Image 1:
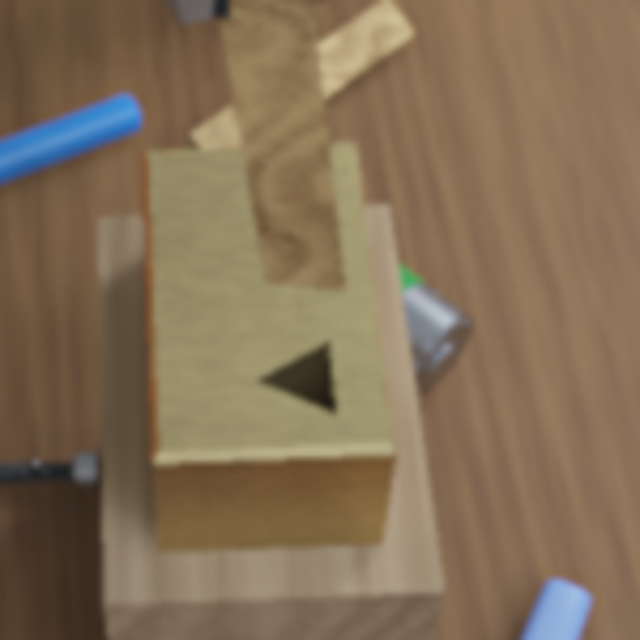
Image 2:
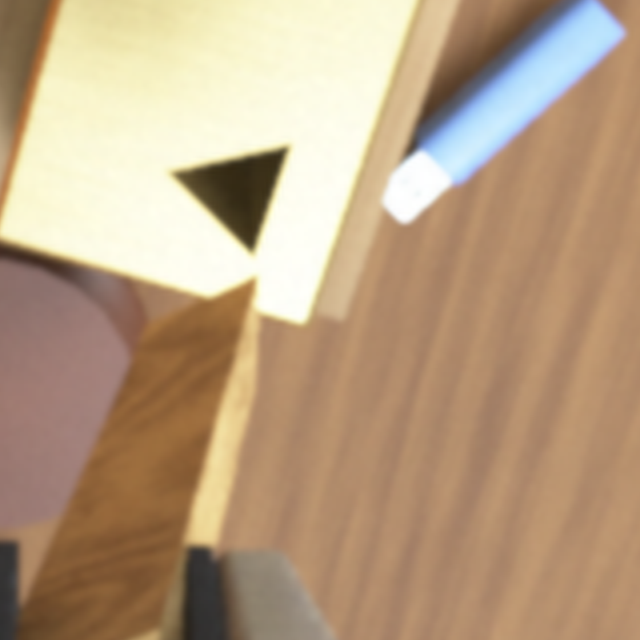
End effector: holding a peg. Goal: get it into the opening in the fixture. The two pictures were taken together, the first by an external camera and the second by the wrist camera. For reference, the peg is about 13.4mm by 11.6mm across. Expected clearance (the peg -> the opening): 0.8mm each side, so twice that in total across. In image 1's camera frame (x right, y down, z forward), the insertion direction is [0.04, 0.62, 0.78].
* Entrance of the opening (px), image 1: [307, 378]
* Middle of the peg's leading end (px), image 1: [309, 269]
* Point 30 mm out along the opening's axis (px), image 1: [314, 278]
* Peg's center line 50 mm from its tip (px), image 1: [279, 48]
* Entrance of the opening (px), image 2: [237, 192]
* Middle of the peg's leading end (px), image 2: [220, 329]
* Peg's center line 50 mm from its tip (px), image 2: [155, 529]
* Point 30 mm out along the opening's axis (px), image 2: [240, 281]
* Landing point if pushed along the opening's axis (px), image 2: [219, 213]
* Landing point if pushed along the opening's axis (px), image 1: [301, 394]

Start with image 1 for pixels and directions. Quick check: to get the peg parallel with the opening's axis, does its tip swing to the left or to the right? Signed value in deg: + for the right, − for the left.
-7.3

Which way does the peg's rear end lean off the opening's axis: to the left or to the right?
Left

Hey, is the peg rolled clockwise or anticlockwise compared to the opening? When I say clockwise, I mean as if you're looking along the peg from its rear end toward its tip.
Anticlockwise

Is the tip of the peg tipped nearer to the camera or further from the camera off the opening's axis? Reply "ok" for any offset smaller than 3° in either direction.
ok

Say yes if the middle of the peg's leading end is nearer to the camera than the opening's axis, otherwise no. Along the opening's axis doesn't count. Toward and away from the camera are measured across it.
Yes

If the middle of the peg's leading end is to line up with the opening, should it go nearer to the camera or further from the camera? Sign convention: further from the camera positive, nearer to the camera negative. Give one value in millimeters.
3.4

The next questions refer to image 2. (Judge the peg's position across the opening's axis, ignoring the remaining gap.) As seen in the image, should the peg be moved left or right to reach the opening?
Right
